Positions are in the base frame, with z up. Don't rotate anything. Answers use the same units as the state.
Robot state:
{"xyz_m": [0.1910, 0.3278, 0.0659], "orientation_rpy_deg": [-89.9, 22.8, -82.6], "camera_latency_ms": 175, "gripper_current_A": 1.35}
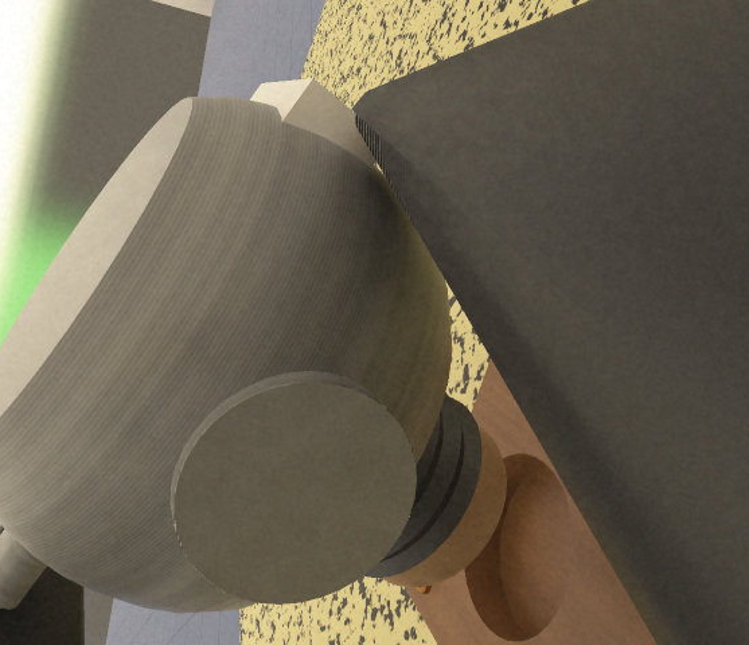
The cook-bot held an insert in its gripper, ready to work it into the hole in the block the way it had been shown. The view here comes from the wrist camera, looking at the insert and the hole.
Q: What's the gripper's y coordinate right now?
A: 0.3278 m

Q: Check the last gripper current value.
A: 1.35 A
